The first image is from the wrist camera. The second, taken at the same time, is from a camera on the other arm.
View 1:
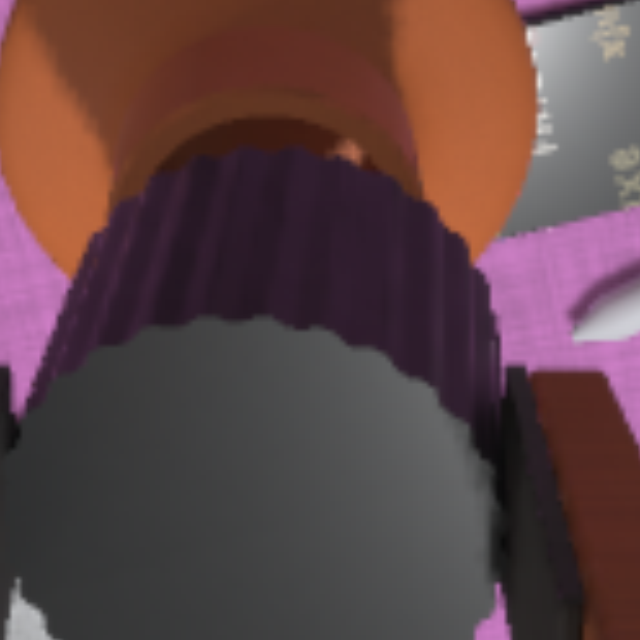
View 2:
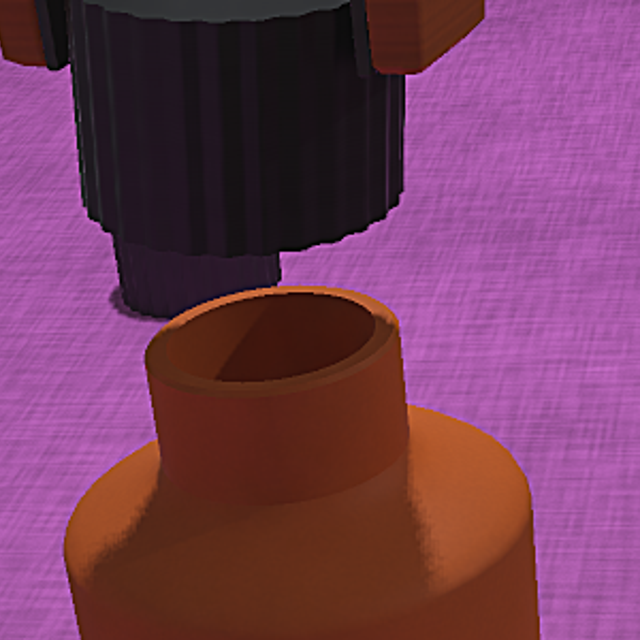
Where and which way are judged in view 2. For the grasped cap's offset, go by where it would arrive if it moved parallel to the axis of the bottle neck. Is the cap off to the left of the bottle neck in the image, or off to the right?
It's off to the left.
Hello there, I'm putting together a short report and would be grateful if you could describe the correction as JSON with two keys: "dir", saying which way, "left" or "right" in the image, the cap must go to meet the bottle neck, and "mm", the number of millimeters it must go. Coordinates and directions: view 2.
{"dir": "right", "mm": 1.0}
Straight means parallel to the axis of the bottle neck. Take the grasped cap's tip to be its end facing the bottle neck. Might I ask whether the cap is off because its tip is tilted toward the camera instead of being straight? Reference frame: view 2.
No
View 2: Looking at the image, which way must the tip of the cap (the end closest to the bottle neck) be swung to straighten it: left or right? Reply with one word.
right
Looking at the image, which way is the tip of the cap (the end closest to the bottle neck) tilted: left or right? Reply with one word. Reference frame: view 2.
left
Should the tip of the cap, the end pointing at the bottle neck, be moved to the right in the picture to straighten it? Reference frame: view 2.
Yes
